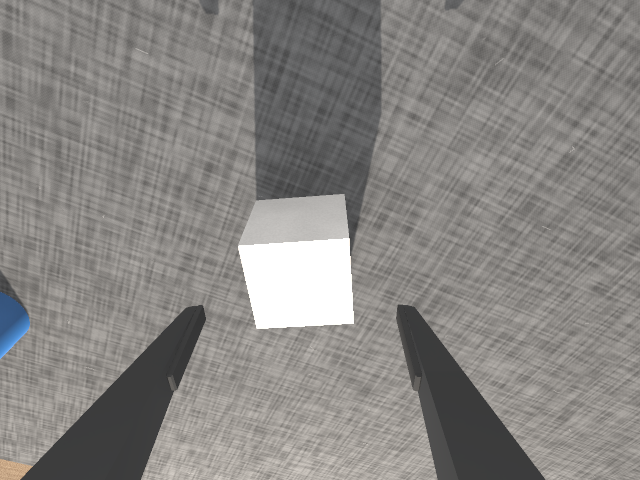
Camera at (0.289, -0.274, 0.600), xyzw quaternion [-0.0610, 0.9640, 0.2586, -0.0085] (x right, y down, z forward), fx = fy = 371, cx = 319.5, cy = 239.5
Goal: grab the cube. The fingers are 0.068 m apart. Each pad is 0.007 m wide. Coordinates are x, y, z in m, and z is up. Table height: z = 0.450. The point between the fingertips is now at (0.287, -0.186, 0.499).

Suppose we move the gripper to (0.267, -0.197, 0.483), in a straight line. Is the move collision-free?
No.

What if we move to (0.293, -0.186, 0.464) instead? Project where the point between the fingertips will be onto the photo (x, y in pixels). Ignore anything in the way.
(290, 256)

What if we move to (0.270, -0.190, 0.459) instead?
(343, 248)

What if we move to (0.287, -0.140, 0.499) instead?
(289, 395)
